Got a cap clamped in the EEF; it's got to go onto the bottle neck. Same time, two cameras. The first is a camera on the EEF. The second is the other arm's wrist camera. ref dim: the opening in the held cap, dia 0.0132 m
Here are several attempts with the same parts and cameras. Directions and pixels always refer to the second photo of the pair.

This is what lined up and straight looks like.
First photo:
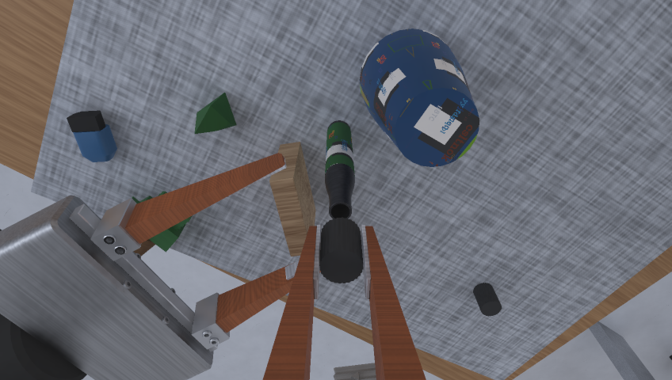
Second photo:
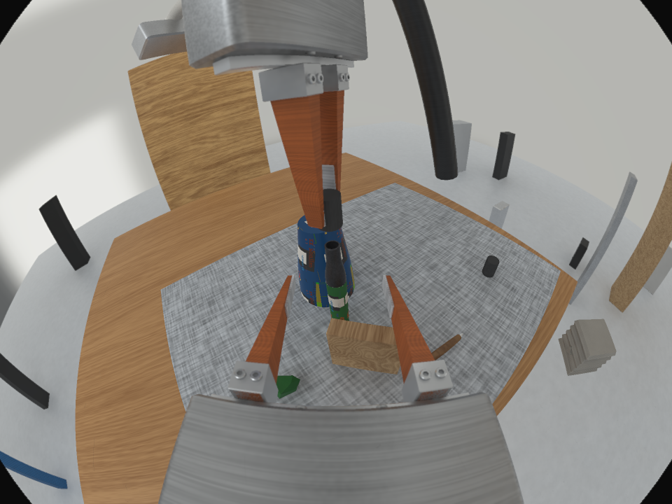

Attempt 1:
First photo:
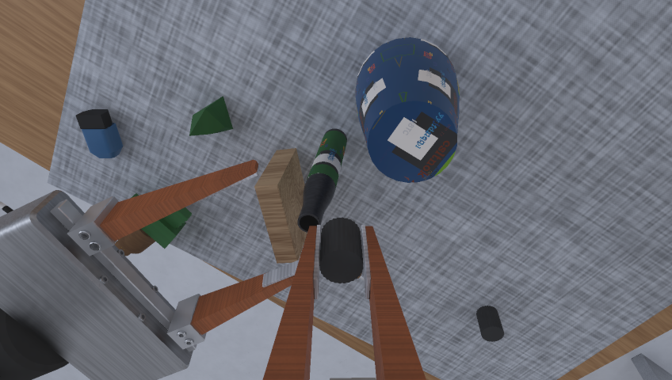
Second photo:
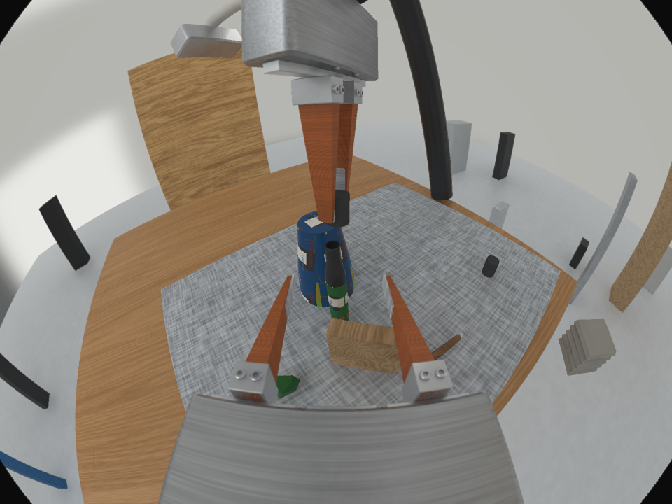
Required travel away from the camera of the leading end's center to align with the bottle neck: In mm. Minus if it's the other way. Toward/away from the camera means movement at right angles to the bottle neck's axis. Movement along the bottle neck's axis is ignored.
-16.7

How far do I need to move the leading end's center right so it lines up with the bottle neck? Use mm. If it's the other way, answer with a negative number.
-6.1

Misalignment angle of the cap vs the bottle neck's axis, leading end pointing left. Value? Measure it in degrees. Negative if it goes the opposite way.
4
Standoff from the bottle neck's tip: 10.0 mm

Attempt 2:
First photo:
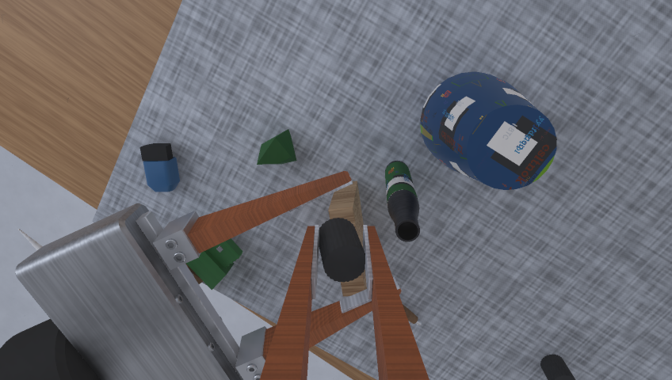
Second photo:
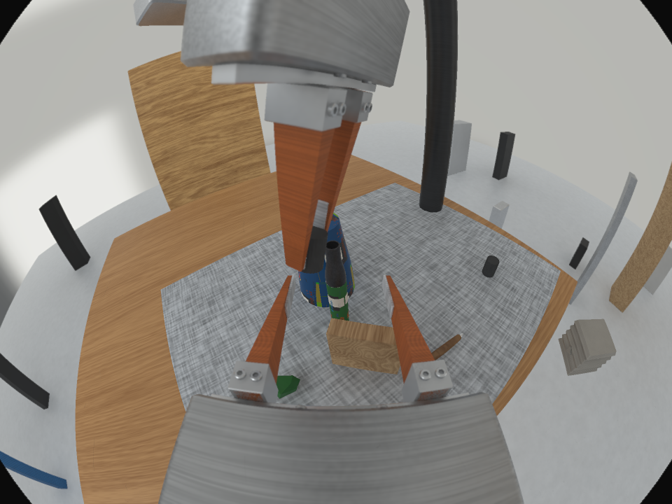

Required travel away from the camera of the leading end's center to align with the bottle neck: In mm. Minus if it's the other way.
29.5

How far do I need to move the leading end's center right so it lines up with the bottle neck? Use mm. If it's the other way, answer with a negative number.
18.6

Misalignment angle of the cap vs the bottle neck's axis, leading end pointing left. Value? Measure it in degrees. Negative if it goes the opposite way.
14
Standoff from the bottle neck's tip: 9.1 mm

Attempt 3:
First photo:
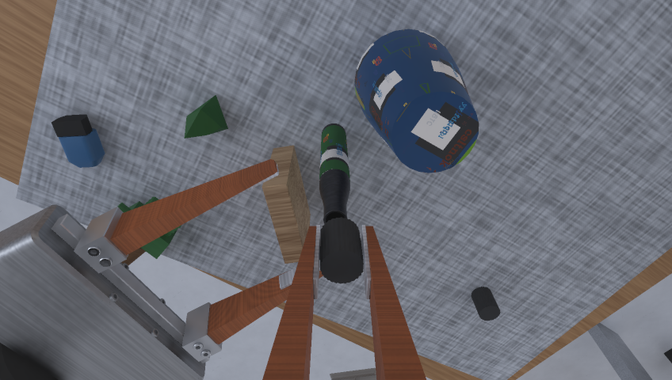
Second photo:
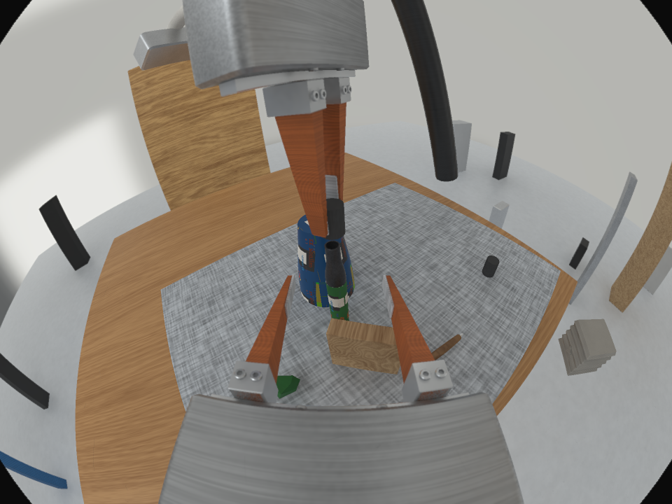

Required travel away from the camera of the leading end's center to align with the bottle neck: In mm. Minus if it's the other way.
-1.5

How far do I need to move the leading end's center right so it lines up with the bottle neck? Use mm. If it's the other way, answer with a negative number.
-1.4

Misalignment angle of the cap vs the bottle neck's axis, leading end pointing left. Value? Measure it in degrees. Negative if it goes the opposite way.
1
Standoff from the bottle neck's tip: 10.5 mm

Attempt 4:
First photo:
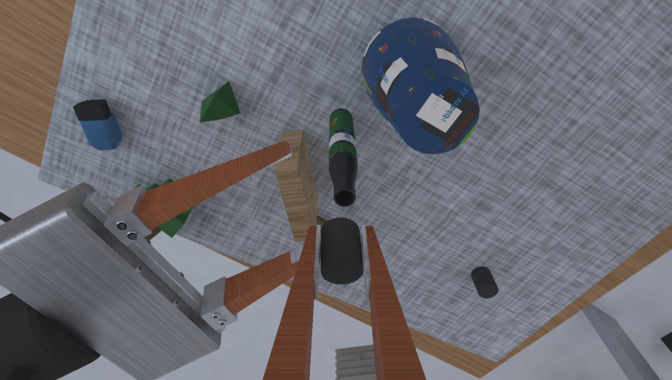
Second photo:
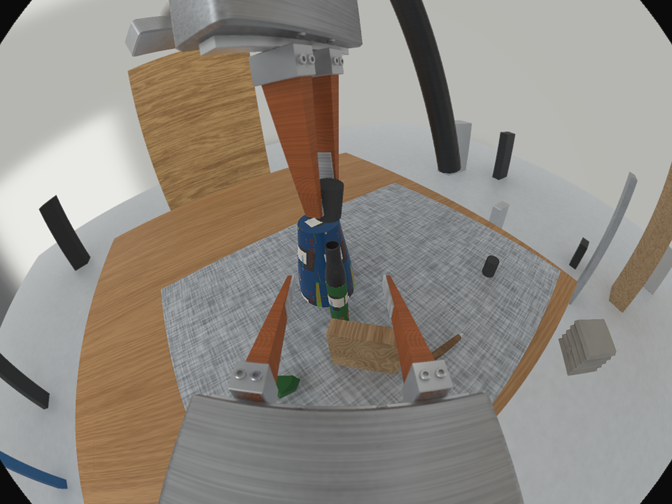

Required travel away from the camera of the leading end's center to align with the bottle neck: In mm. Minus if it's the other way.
3.0

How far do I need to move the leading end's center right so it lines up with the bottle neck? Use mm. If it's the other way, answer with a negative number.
1.0

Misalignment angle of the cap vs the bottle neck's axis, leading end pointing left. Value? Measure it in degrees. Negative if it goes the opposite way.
8
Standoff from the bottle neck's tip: 28.8 mm

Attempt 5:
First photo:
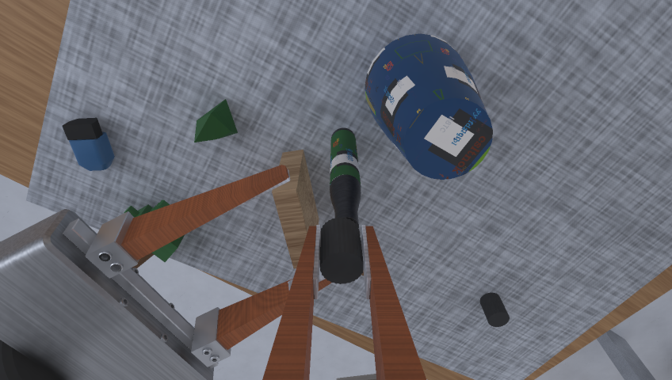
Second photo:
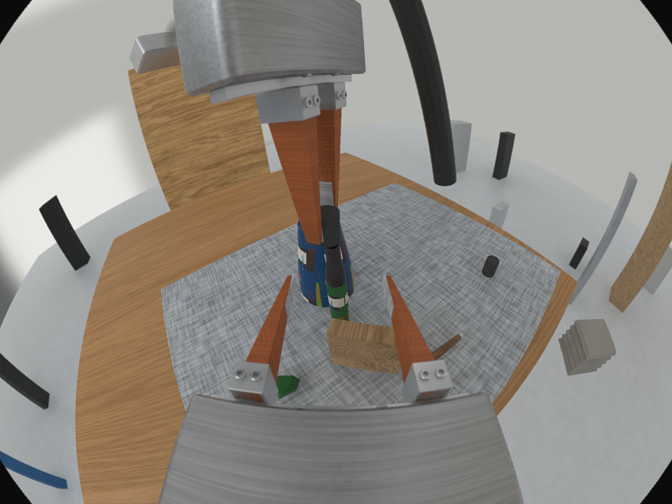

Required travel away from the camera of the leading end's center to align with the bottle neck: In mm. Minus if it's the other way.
2.3

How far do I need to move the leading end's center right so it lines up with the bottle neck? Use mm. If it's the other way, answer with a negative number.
3.2

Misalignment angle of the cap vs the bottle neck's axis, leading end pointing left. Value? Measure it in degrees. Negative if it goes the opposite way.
3
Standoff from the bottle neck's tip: 7.3 mm
